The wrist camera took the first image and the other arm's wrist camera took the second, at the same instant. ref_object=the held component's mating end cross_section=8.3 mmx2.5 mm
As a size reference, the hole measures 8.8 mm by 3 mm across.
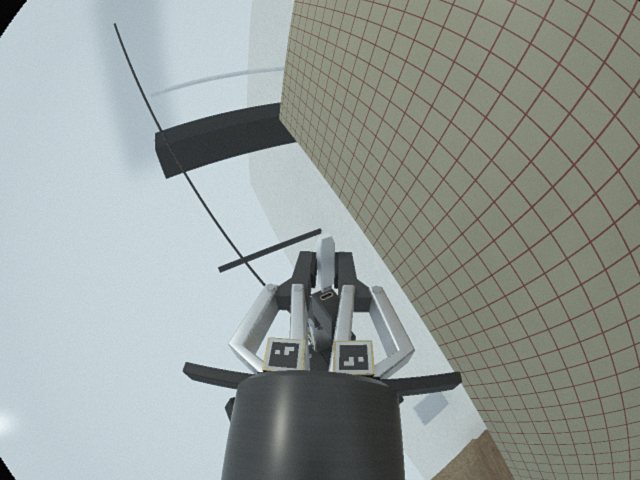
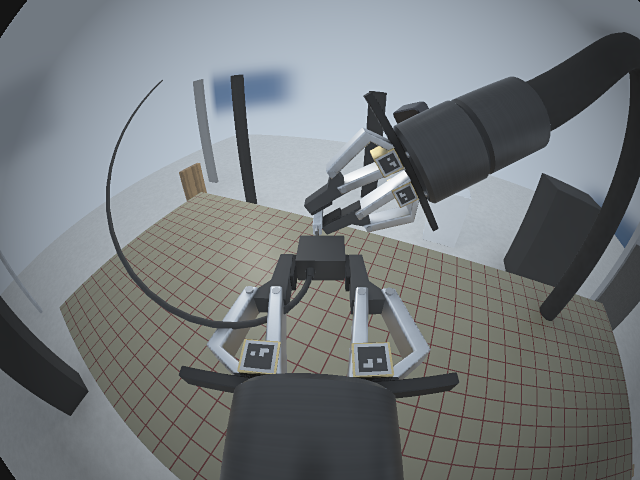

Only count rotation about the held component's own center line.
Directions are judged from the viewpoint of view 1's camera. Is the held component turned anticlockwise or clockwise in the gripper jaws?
Anticlockwise
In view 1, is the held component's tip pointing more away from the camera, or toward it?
Away
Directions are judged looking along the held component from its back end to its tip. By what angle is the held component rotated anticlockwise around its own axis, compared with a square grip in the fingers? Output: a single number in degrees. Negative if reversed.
31
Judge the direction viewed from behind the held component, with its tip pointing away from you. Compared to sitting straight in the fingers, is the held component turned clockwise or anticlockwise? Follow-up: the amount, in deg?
Anticlockwise, 31°
